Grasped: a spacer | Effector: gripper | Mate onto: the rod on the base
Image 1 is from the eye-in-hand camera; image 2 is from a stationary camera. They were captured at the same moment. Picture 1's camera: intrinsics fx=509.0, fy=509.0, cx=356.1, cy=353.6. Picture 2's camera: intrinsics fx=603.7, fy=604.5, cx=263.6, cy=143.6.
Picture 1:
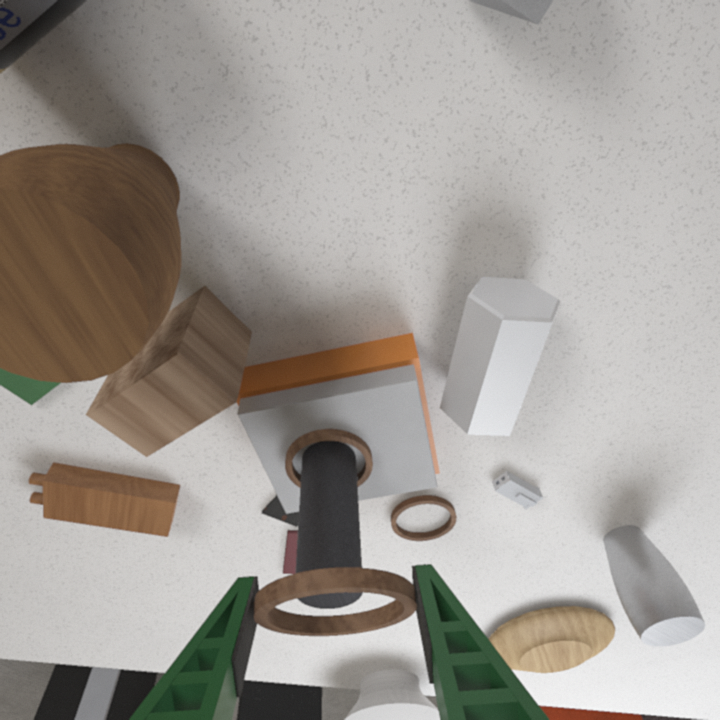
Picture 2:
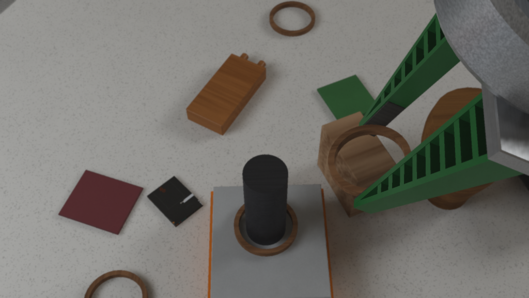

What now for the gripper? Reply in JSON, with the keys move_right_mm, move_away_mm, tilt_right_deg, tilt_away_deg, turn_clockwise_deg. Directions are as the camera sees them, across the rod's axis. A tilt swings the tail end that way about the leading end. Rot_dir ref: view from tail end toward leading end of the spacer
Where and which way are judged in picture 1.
{"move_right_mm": -1.9, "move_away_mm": 51.8, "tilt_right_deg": -2, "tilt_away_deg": -12, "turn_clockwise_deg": 0}
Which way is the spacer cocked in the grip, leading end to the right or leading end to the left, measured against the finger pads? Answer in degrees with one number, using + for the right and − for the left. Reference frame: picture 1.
-1
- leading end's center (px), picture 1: (335, 595)
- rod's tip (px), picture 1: (329, 591)
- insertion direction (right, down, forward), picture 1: [-0.04, -0.59, 0.81]
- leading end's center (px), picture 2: (369, 162)
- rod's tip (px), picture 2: (265, 173)
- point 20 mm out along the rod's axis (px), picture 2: (265, 152)
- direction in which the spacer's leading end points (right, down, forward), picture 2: [0.21, 0.57, 0.79]
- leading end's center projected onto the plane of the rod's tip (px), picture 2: (362, 194)
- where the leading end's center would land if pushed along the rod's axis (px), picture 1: (334, 497)
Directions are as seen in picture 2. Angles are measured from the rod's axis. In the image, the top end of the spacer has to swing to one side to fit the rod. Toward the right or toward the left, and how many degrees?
Toward the right, 12°
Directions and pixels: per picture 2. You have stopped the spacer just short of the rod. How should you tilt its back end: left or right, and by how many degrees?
Right, 12°
